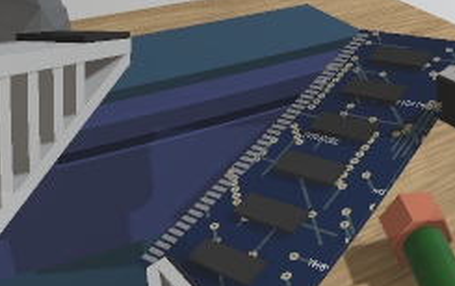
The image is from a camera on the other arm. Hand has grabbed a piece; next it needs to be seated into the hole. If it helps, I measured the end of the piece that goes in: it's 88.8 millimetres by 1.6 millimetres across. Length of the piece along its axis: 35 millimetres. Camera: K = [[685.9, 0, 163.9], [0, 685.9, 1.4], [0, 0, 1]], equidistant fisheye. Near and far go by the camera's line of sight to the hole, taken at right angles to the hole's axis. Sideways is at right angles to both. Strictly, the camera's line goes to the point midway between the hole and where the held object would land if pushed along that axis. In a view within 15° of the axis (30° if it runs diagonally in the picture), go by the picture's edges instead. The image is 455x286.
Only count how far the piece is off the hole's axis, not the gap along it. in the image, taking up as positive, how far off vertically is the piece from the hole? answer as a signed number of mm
+3.3 mm

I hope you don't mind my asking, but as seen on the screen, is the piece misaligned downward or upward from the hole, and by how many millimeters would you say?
Upward, 3.3 mm

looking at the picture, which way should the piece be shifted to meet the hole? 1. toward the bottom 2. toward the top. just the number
1

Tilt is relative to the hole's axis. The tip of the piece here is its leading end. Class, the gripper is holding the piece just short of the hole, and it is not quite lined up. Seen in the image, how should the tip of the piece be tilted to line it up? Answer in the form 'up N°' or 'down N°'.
up 19°

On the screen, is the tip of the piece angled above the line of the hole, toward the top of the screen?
No

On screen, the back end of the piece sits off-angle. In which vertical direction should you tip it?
Down

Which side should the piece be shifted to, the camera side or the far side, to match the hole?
The far side, 2.8 mm.

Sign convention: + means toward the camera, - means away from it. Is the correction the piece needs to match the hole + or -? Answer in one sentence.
The correction is -.

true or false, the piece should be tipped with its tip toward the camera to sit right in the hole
false

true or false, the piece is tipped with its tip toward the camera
true

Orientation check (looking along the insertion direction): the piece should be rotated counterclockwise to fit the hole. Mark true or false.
False
